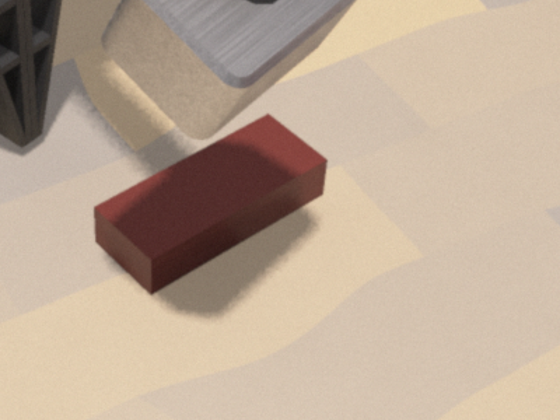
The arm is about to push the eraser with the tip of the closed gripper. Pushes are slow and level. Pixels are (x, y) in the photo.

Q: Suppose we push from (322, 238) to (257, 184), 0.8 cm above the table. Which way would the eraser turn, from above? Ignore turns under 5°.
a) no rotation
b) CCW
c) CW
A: b
